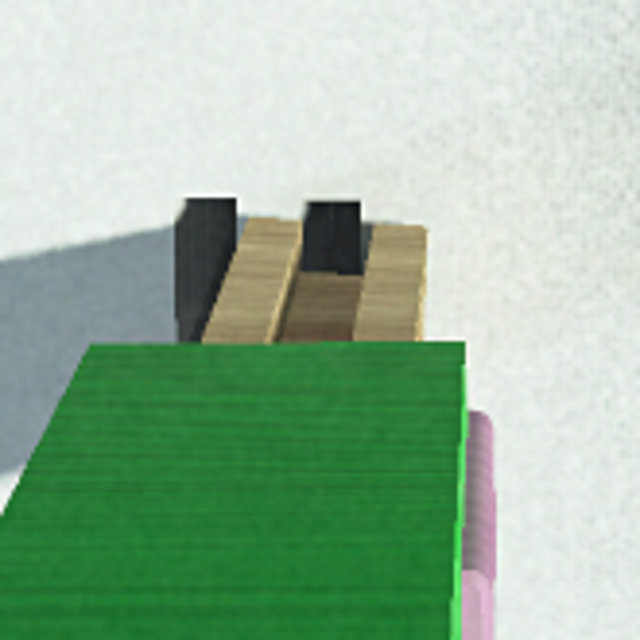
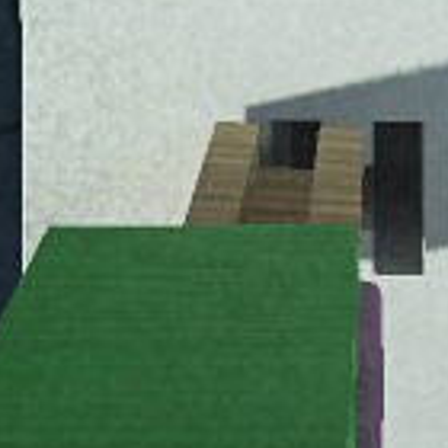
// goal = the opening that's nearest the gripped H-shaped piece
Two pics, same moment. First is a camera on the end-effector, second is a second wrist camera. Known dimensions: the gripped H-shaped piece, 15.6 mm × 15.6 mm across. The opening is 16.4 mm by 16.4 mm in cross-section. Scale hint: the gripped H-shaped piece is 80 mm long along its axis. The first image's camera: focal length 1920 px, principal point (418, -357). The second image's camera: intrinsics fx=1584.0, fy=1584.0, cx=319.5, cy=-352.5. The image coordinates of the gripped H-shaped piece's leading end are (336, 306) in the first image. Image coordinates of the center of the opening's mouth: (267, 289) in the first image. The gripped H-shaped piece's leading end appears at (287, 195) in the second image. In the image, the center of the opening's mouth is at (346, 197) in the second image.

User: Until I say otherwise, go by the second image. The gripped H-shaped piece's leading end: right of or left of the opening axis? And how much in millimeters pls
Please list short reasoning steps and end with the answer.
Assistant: Tip at (287, 195), opening at (346, 197)
Gap along the axis ≈ 1.7 mm
Pushed straight in, it lands at (288, 189)
Its miss has a component of 58.6 px left
Scale that way ≈ 9.4 px/mm
Offset = 58.6 / 9.4 = 6.2 mm
So: 6.2 mm left
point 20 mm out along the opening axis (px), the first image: (236, 396)
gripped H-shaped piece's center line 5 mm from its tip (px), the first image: (330, 329)
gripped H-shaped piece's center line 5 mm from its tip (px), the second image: (284, 214)
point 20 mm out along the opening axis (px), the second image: (340, 274)
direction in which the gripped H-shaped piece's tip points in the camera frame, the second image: [0.04, -0.05, 1.00]
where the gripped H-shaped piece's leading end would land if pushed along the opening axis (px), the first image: (337, 298)
